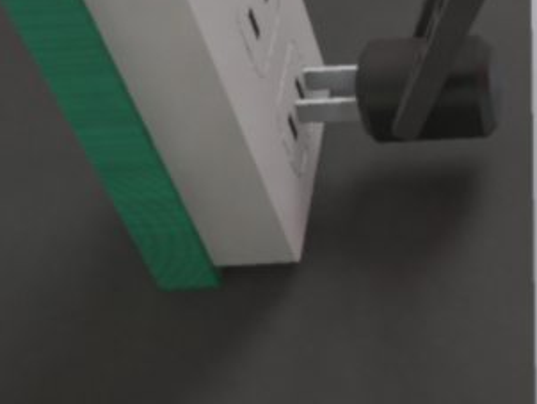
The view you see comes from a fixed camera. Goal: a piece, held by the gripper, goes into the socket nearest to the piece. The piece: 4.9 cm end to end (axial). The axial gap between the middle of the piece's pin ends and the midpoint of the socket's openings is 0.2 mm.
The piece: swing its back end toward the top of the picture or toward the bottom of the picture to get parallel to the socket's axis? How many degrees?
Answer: 0°
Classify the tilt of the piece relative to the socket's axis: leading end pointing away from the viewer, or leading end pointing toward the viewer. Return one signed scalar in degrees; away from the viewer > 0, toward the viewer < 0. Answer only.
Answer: 0
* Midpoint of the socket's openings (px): (296, 108)
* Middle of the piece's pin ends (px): (301, 95)
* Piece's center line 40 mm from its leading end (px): (459, 87)
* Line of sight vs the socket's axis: 74°
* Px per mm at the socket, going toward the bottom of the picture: 4.0
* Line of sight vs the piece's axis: 74°
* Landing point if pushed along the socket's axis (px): (300, 95)
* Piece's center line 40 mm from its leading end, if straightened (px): (459, 86)
